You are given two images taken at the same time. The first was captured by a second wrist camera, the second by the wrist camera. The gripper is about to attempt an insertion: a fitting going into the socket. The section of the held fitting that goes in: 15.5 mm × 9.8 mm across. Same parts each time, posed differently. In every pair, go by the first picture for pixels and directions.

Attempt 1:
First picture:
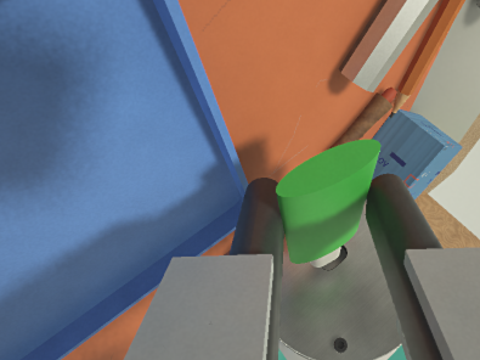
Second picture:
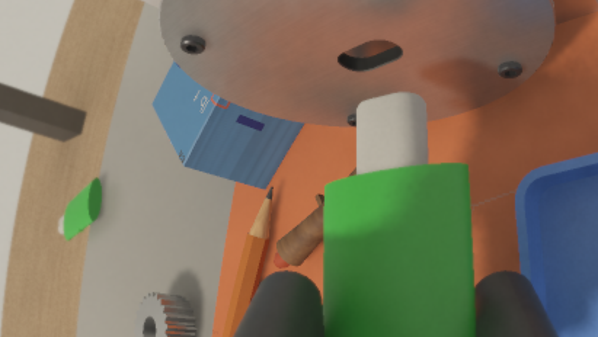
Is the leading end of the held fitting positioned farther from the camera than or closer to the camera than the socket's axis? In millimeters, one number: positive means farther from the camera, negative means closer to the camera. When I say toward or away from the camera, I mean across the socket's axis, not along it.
-4.4

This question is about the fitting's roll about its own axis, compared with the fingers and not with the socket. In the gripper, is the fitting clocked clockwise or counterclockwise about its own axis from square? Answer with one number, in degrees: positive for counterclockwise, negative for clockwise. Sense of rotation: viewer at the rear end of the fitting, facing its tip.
26.9

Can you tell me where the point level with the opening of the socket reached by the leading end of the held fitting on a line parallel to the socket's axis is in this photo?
[322, 262]

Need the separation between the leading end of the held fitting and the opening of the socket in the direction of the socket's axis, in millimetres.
14.3 mm

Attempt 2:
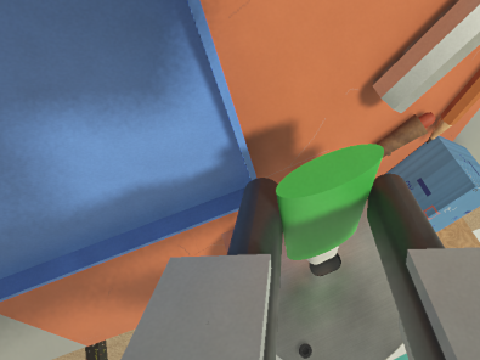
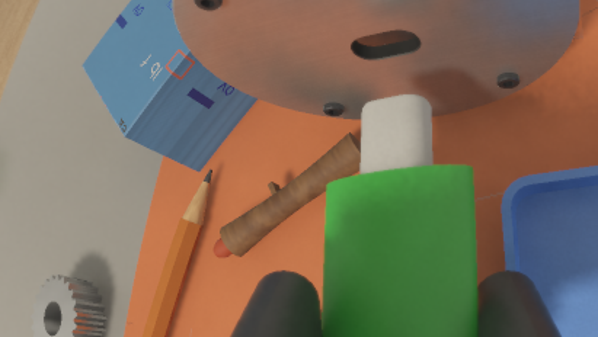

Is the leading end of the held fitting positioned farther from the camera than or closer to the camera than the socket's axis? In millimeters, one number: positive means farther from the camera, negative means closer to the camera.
0.9

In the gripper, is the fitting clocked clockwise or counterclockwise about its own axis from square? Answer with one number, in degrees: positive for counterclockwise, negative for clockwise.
23.6

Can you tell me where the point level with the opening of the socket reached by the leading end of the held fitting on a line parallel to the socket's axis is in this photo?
[320, 260]

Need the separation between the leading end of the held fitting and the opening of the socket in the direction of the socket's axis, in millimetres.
15.1 mm
